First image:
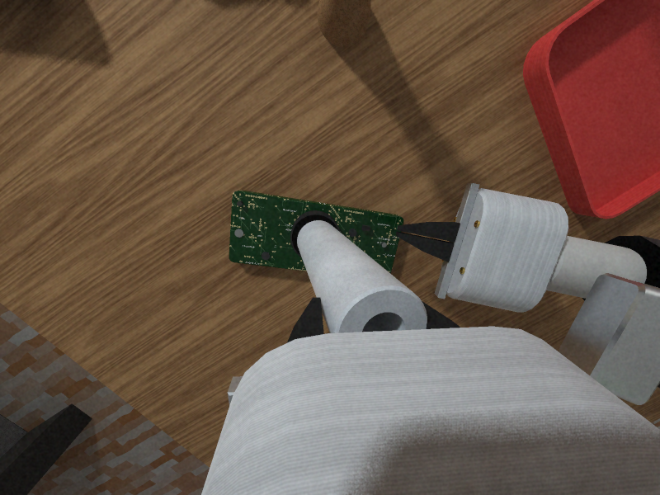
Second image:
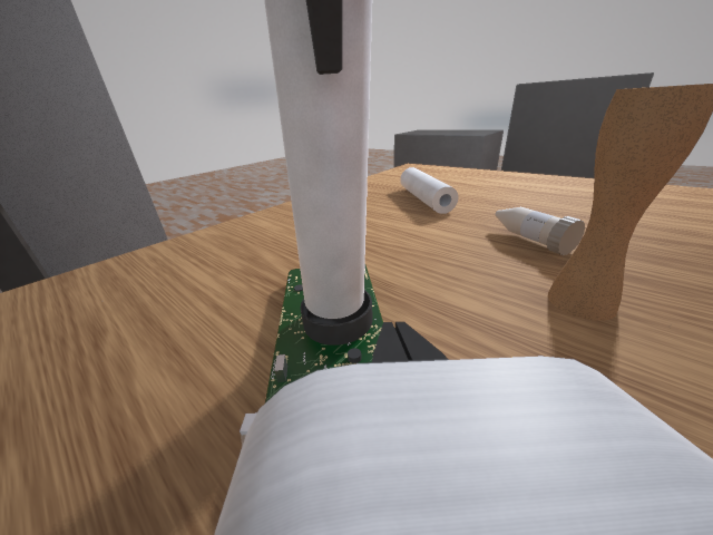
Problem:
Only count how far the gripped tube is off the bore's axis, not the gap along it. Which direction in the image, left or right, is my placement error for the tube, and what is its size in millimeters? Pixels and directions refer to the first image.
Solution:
Right, 2 mm
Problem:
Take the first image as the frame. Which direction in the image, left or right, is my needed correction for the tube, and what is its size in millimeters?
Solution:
Left, 2 mm
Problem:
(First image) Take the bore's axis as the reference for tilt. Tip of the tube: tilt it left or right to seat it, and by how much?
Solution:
Right by 7.9°
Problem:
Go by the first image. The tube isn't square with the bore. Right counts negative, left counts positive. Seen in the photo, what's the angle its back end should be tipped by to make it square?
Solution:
7.9°
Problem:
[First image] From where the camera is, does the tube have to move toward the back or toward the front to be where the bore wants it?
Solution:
front
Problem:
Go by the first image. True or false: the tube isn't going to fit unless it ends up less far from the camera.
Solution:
True
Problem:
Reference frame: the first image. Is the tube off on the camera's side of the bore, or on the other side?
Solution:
the other side
